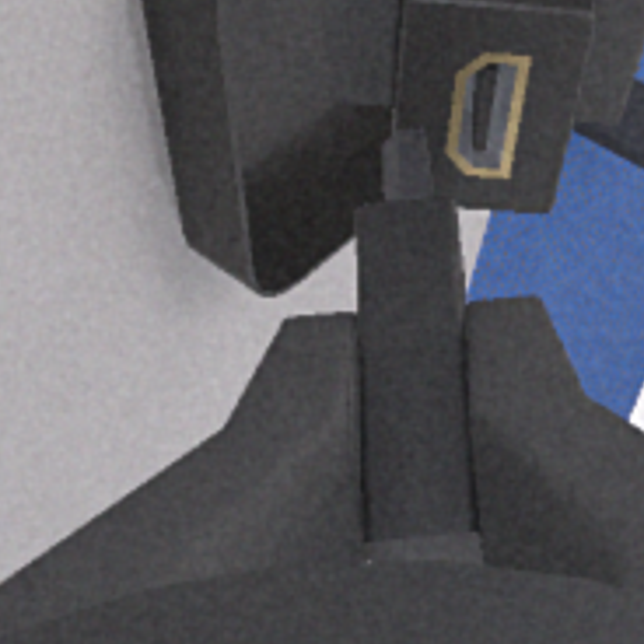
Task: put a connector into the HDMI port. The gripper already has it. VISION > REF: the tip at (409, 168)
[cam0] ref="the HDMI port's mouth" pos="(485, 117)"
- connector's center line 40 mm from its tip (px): (428, 541)
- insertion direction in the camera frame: [-0.03, -0.74, 0.68]
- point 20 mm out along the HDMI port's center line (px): (489, 262)
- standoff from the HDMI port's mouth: 2 mm
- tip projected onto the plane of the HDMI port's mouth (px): (409, 158)
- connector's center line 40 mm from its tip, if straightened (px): (396, 506)
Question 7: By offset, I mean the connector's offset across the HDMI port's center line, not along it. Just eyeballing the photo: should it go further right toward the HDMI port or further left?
It should go further right.
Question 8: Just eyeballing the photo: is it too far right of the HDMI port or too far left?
It's too far left.
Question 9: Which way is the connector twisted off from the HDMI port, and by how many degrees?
Counterclockwise, 10°
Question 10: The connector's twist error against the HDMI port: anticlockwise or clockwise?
The twist error is anticlockwise.
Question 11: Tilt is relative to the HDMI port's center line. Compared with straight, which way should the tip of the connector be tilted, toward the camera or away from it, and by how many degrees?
Away from the camera, 11°
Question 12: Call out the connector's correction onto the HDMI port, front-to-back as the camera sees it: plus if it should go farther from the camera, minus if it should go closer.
-6 mm
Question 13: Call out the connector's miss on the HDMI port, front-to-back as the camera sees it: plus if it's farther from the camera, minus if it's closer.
+6 mm
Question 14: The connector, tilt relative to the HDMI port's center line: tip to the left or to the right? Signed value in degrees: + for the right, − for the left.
-4
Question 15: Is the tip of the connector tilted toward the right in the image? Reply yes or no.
no
